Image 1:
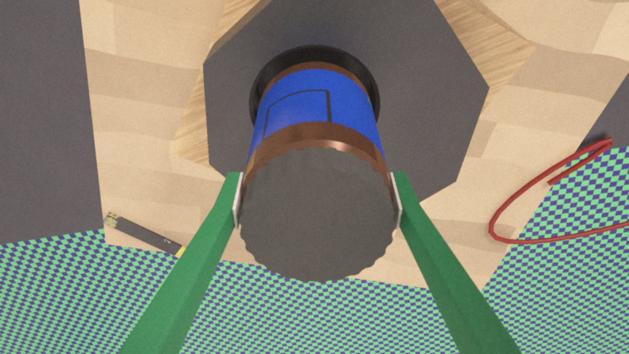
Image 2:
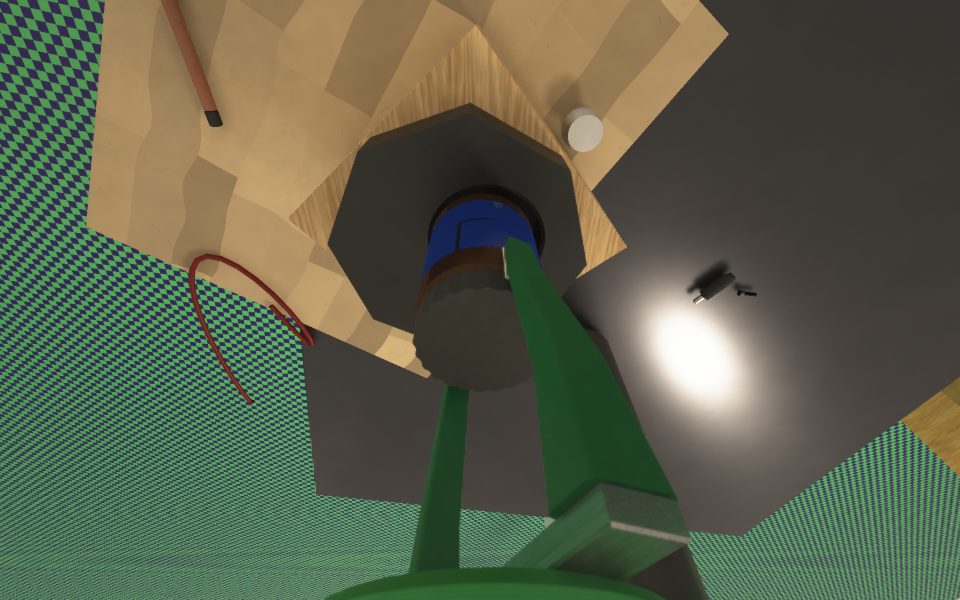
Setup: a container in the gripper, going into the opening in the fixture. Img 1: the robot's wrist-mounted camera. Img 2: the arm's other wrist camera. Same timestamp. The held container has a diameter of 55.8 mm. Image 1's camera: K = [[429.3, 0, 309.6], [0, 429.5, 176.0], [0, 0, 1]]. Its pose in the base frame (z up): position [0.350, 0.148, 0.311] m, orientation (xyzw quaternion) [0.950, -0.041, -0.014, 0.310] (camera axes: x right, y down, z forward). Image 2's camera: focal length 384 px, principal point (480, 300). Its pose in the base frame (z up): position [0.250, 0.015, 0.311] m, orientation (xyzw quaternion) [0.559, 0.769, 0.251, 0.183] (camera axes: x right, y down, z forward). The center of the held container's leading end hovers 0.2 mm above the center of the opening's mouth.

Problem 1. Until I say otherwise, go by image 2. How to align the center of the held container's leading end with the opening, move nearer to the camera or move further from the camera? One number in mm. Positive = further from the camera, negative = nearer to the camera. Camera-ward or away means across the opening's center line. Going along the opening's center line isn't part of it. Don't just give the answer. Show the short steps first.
Image 2: leading end at (482, 240), opening at (486, 241)
Image 1: leading end at (315, 114), opening at (314, 109)
Let g be the gap along the axis, d the offset away from image 2's camera, and s the offset to the right in image 2
s ≈ -2.4 mm
In image 2 it looks -0.6 mm out along the axis: 0.46 g + 0.89 d + 0.01 s = -0.6
In image 1 it looks 2.3 mm out along the axis: 0.46 g - 0.35 d - 0.82 s = 2.3
Solving: g = 0.2 mm, d = -0.7 mm
Answer: 0.7
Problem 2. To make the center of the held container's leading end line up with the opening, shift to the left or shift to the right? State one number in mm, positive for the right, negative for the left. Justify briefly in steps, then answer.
Leading end at (482, 240), opening at (486, 241)
Gap along the axis ≈ 0.2 mm
Pushed straight in, it lands at (482, 240)
Its miss has a component of 4.3 px to the left
Scale that way ≈ 1.8 px/mm
Offset = 4.3 / 1.8 = 2.4 mm
Answer: 2.4
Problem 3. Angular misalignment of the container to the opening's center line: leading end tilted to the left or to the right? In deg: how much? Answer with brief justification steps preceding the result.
Leading end at (482, 240)
50 mm back along its center line: (482, 292)
If it were straight, that would be at (482, 292)
The difference has a component of 0.1 px to the right
At about 2.22 px/mm, that's 0.1 / 2.22 = 0.0 mm
Its tail end leans asin(0.0 / 50) = 0° that way
Answer: 0°
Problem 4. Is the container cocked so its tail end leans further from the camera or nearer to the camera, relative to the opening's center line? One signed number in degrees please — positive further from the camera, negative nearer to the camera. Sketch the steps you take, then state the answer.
Leading end at (482, 240)
50 mm back along its center line: (482, 292)
If it were straight, that would be at (482, 292)
The difference has a component of 0.0 px further from the camera
At about 1.82 px/mm, that's 0.0 / 1.82 = 0.0 mm
Its tail end leans asin(0.0 / 50) = 0° that way
Answer: 0
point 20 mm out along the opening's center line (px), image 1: (314, 129)
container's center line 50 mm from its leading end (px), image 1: (316, 172)
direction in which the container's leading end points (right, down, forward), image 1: [0.00, -0.59, 0.81]
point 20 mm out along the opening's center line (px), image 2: (486, 260)
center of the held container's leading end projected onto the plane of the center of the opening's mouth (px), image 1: (315, 113)
